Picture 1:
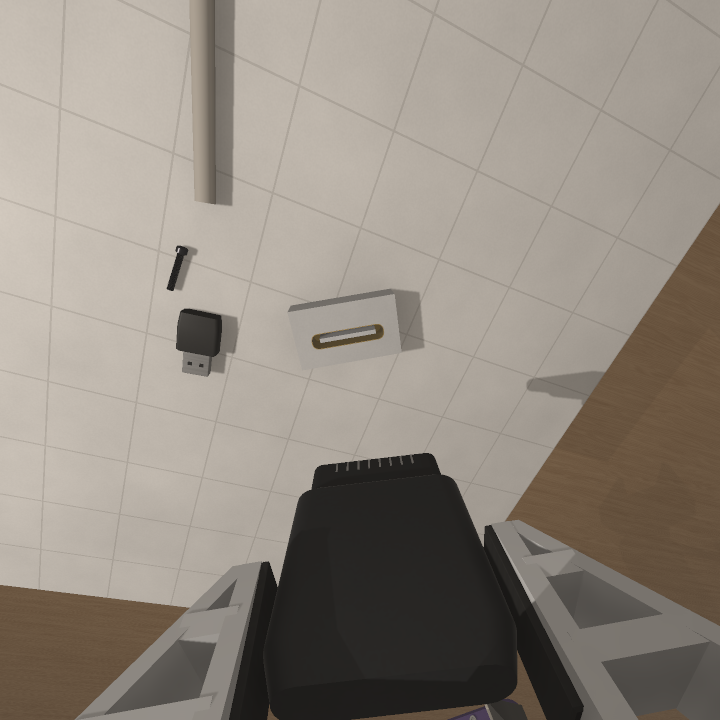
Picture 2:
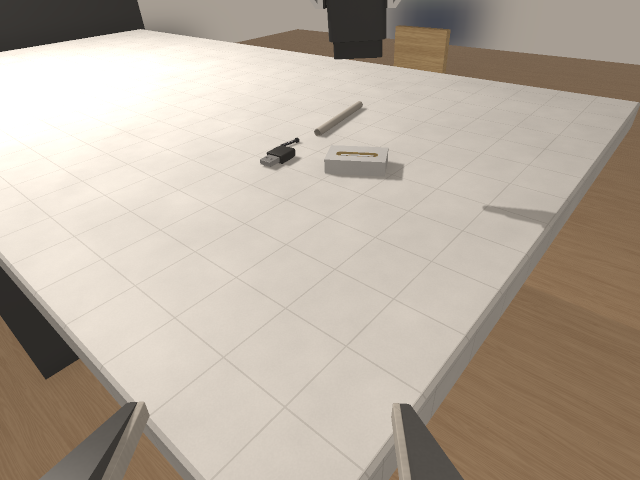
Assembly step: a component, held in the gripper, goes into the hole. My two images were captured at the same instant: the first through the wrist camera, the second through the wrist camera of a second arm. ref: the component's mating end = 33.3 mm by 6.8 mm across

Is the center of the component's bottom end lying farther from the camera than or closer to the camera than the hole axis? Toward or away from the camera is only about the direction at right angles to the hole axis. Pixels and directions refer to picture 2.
closer
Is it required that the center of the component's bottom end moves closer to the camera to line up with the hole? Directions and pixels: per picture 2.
no
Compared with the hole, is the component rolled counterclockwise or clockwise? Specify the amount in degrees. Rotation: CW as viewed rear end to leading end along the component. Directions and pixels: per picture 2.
clockwise, 2°
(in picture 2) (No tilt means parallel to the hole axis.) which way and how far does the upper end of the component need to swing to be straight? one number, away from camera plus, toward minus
-5°
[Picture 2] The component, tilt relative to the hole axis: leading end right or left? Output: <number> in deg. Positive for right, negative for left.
2
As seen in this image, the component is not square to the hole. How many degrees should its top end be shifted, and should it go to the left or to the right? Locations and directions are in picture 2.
2 degrees, to the right
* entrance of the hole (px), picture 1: (348, 336)
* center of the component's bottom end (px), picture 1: (375, 468)
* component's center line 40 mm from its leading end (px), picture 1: (388, 626)
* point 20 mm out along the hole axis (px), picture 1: (349, 352)
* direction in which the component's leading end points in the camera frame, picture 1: [-0.03, -0.31, 0.95]
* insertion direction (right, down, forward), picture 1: [-0.10, -0.38, 0.92]
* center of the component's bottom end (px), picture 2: (358, 57)
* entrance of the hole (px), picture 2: (356, 154)
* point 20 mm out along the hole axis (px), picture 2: (356, 130)
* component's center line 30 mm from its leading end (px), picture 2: (356, 7)
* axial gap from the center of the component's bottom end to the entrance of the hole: 76 mm
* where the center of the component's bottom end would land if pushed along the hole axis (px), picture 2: (357, 160)
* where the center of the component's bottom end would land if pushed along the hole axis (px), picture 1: (357, 359)
